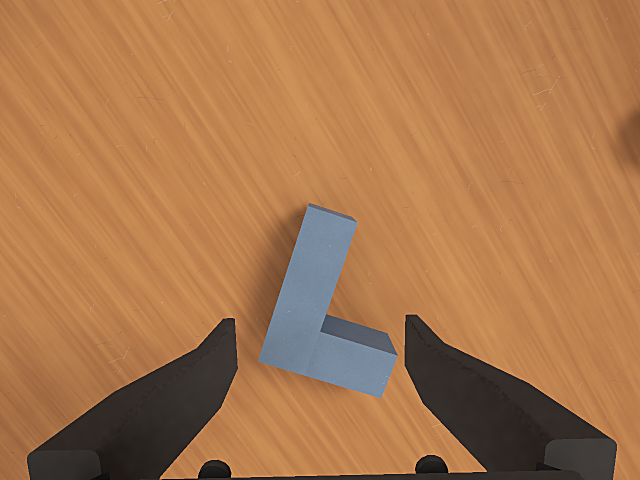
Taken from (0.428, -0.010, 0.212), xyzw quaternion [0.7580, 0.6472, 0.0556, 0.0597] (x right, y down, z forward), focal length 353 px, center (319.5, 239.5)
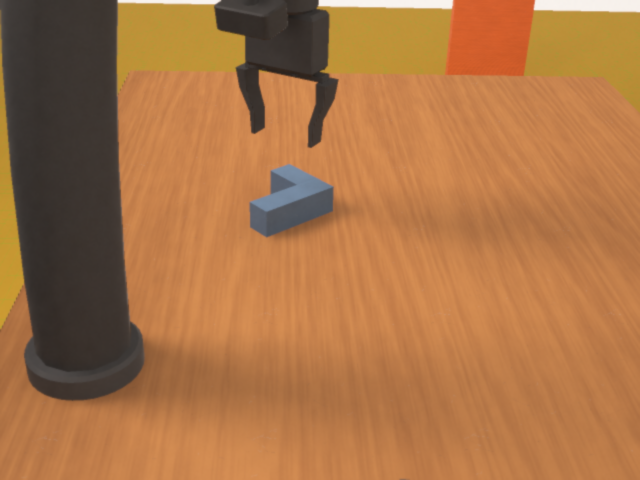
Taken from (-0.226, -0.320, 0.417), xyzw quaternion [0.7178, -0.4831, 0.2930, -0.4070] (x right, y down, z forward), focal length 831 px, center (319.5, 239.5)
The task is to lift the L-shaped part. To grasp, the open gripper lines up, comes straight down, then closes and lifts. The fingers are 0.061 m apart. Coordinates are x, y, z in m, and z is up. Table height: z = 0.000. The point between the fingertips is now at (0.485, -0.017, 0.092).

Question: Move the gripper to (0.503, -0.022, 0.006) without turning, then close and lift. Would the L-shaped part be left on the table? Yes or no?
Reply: No

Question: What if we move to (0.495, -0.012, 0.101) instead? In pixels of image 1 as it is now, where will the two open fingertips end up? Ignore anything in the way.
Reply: (252, 382) and (431, 378)

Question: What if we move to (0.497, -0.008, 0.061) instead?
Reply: (276, 334) and (411, 331)

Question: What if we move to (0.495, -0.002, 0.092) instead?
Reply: (283, 364) and (450, 360)

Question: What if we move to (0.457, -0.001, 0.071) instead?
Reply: (274, 252) and (423, 249)

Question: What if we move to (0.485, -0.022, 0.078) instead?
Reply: (232, 330) and (384, 326)

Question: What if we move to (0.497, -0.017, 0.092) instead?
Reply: (242, 375) and (408, 371)

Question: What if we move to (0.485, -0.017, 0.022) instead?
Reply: (264, 287) and (374, 285)

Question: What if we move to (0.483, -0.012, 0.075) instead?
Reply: (257, 320) and (406, 317)
